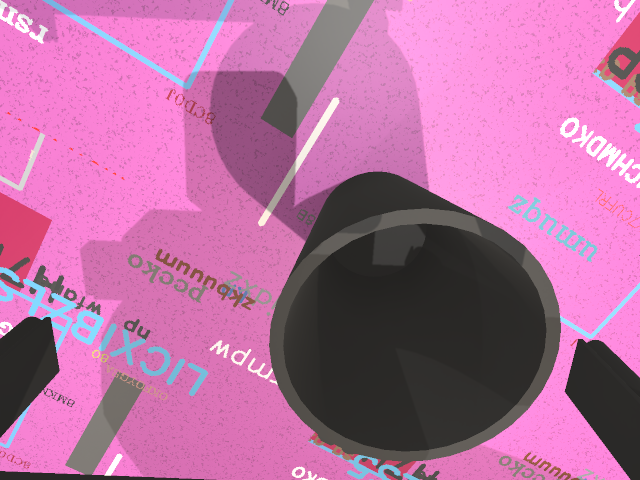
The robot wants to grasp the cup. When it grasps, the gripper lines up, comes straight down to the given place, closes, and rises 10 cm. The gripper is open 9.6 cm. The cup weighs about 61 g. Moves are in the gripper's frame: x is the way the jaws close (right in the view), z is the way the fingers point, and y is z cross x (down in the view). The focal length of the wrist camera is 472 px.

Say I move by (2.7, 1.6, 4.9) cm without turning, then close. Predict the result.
It's held firmly, and lifts cleanly.
